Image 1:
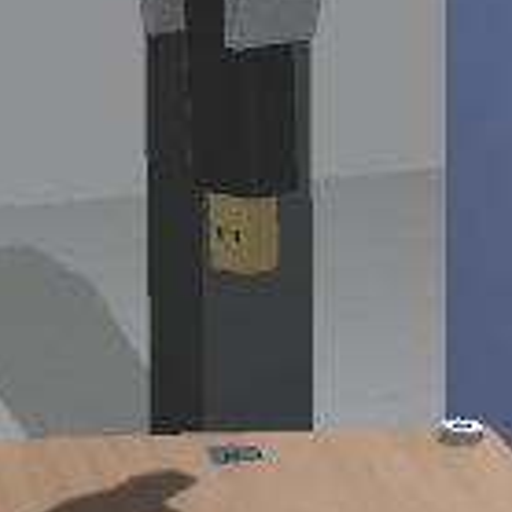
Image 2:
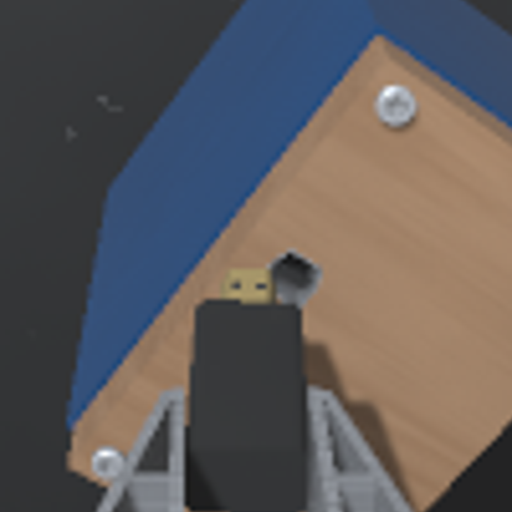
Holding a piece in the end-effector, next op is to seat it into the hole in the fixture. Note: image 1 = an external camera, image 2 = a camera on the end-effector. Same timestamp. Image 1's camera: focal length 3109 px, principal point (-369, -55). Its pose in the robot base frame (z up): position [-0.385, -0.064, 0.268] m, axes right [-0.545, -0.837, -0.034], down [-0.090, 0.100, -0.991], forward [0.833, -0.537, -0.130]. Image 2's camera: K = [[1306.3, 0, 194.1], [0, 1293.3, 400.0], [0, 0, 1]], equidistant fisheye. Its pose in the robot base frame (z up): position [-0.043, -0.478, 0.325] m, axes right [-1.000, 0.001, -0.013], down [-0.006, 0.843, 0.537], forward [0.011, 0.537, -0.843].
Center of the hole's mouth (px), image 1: (234, 453)
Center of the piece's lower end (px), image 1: (247, 267)
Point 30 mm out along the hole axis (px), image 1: (233, 256)
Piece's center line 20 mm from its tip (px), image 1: (243, 137)
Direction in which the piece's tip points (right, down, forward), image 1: [0.06, 0.99, 0.11]
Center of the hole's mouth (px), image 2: (292, 277)
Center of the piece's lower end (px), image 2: (248, 289)
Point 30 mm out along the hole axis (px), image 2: (303, 369)
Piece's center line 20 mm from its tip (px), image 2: (247, 359)
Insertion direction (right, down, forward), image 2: [0.01, -0.54, 0.84]
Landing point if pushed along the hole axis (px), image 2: (244, 218)
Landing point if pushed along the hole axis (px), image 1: (249, 428)
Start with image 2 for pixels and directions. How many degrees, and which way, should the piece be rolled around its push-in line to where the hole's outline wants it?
34° clockwise.
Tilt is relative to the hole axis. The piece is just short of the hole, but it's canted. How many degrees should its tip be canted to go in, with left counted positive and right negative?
+2°
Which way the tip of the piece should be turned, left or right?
It should be turned to the left.
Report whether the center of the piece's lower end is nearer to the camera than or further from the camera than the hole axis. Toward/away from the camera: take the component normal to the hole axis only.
Nearer
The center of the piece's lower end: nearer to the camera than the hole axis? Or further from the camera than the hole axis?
Nearer
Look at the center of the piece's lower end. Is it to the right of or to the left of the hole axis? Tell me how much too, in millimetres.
7 mm left
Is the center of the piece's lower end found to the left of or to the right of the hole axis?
Left
